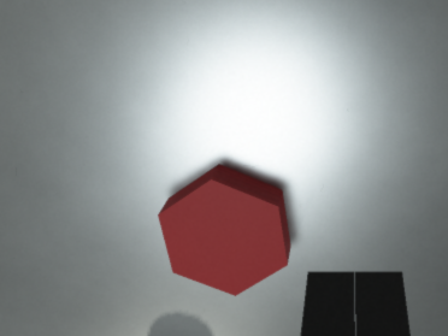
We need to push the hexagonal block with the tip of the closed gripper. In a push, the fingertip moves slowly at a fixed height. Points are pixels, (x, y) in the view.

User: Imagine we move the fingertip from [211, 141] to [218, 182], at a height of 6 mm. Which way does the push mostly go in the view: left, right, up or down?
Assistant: down

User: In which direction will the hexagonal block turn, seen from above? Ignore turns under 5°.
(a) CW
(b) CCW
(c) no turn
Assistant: c
